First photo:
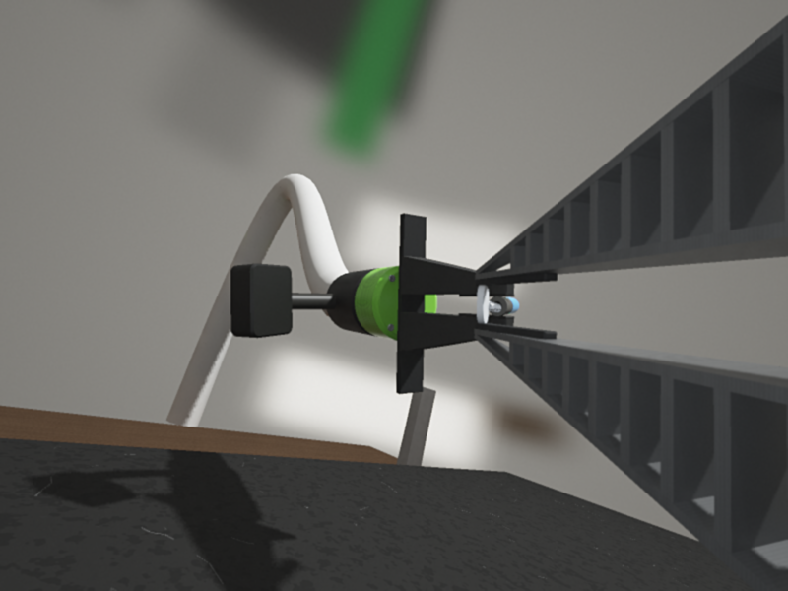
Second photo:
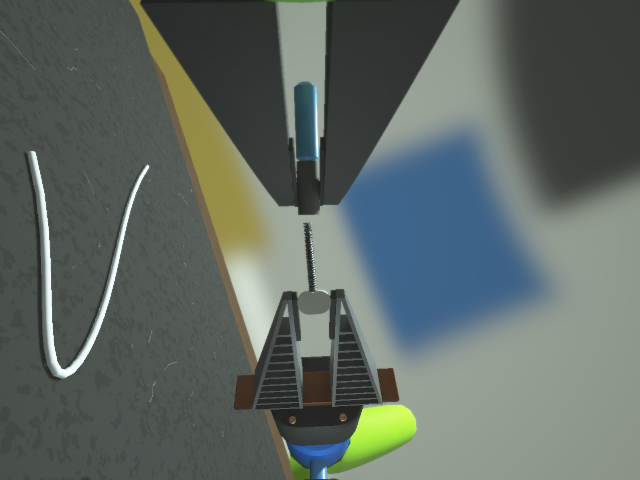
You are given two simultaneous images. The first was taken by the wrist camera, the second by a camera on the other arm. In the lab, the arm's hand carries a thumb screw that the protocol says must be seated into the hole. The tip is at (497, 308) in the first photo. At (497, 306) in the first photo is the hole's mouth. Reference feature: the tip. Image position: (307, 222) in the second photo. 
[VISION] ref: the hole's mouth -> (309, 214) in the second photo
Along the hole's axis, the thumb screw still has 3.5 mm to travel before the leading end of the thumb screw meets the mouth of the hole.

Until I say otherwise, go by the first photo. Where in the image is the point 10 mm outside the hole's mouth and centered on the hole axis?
(493, 306)
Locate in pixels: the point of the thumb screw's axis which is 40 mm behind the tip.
(480, 303)
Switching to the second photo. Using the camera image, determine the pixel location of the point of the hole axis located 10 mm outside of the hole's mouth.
(309, 237)
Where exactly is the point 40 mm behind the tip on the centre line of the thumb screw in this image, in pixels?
(315, 312)
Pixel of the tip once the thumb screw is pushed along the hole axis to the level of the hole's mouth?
(307, 214)
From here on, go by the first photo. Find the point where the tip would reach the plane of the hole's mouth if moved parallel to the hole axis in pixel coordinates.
(498, 308)
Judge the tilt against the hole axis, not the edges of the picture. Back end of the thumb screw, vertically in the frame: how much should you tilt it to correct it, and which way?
3.1°, down
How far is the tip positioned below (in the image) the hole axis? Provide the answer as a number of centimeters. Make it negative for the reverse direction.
0.10
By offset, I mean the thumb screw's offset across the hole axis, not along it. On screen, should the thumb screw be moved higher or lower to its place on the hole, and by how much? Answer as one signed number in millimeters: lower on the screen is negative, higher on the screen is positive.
+1.0 mm
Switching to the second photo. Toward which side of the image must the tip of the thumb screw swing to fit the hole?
Right
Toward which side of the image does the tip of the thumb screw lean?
Left
